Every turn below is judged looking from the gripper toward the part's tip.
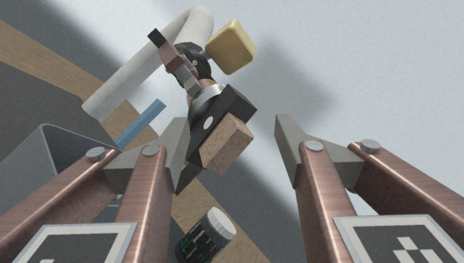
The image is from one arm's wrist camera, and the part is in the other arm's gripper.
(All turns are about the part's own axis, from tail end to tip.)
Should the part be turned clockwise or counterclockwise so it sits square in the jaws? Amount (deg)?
counterclockwise, 13°
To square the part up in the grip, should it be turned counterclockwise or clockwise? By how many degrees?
counterclockwise, 13°
